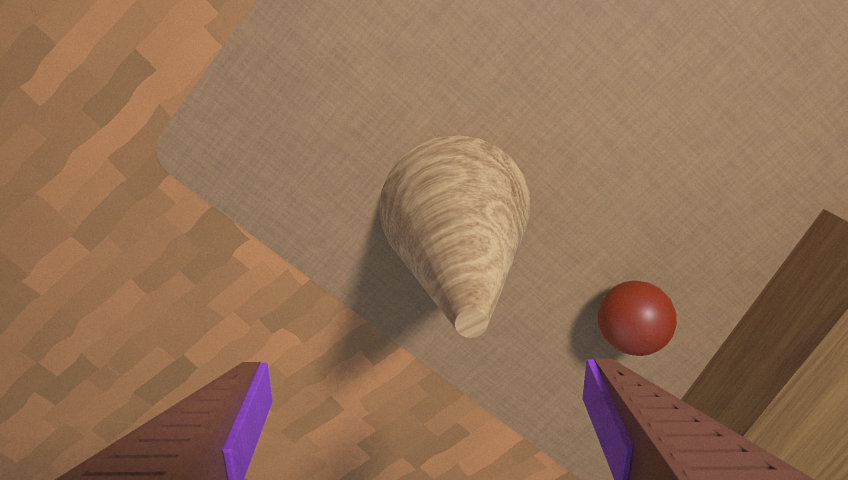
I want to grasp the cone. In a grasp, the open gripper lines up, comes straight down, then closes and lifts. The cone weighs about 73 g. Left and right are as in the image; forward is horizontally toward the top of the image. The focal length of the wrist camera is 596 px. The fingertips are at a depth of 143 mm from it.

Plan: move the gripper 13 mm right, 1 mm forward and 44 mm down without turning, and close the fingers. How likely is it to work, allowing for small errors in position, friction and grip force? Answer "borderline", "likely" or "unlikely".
likely

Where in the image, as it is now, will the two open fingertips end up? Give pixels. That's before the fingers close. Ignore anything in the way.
[347, 294] and [591, 291]

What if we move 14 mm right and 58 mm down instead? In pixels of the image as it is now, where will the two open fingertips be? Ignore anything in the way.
[355, 275] and [583, 272]

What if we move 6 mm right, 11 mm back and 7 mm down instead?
[303, 400] and [595, 398]

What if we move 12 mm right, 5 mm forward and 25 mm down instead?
[334, 312] and [607, 309]

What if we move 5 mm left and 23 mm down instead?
[271, 332] and [544, 329]

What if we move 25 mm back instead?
[280, 462] and [573, 459]

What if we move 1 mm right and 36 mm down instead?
[303, 308] and [558, 306]
